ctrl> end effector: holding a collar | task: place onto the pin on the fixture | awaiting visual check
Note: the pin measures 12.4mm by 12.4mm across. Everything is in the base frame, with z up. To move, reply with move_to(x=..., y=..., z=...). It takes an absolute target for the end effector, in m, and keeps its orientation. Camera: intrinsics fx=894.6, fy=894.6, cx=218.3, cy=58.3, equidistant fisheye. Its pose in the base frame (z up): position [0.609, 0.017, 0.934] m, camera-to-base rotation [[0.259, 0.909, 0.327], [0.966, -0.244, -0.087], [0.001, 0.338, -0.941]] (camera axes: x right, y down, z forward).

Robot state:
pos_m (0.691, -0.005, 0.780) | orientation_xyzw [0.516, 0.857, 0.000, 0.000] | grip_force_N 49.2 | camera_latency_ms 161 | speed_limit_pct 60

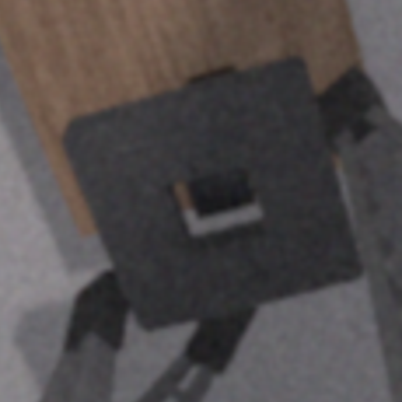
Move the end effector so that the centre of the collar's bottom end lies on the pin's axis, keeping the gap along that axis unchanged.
move_to(x=0.691, y=-0.005, z=0.780)
